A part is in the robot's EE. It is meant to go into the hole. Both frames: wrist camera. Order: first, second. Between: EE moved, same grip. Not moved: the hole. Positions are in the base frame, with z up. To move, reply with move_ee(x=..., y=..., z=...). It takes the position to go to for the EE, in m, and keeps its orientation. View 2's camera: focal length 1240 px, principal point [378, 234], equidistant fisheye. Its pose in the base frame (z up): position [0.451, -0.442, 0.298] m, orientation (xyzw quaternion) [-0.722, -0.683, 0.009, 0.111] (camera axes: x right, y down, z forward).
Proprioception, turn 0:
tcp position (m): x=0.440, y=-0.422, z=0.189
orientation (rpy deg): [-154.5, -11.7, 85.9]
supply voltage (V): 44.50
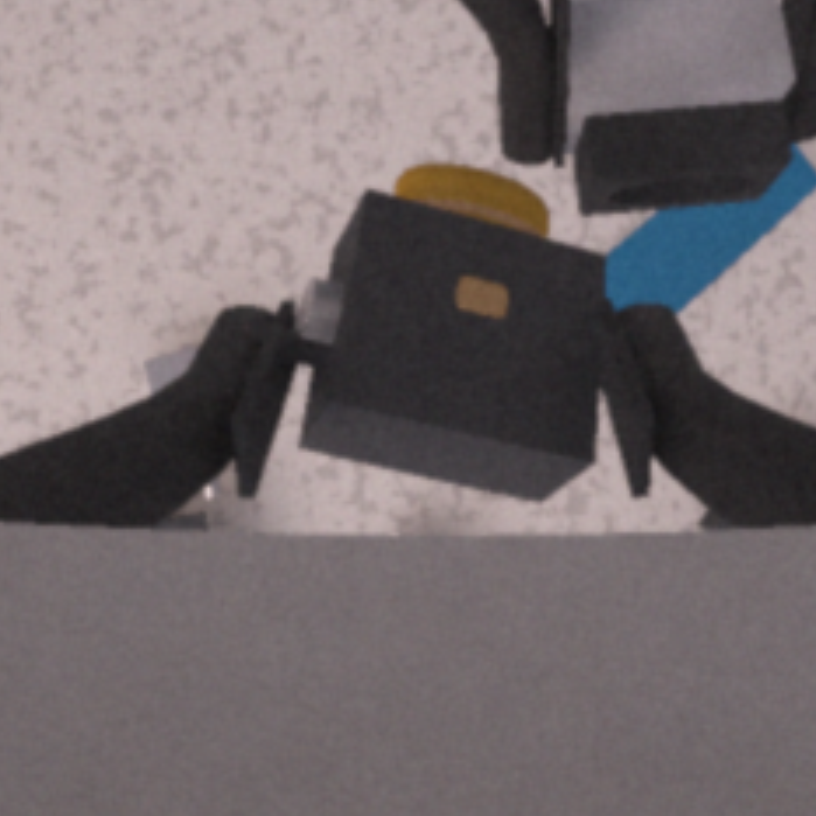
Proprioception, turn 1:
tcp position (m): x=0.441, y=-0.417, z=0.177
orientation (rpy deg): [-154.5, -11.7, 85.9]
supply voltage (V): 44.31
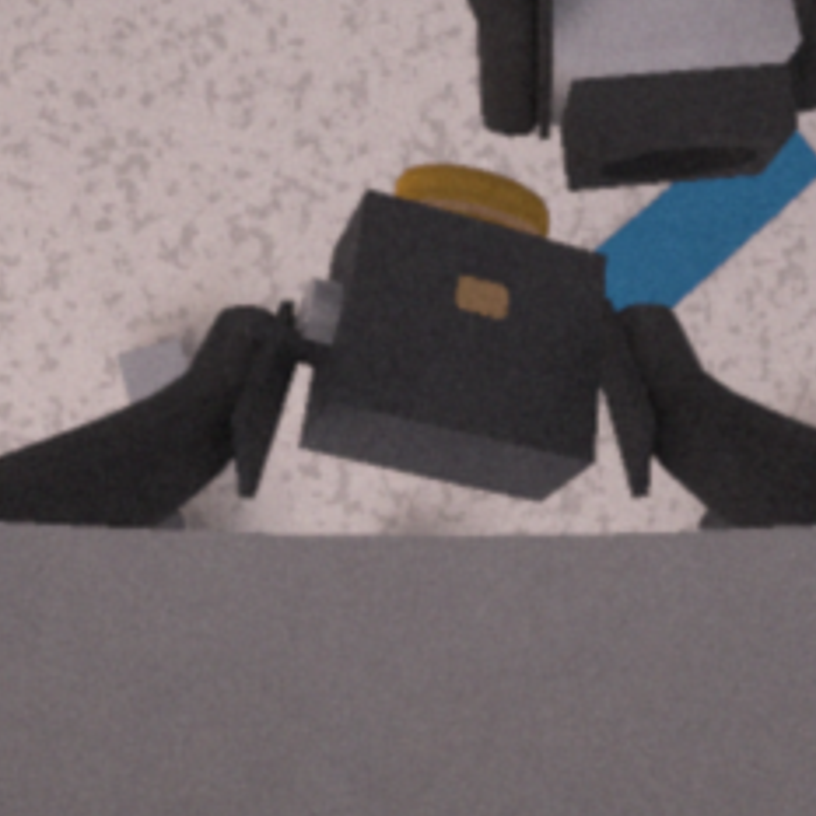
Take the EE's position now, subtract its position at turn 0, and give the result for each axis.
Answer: x=0.001, y=0.005, z=-0.012
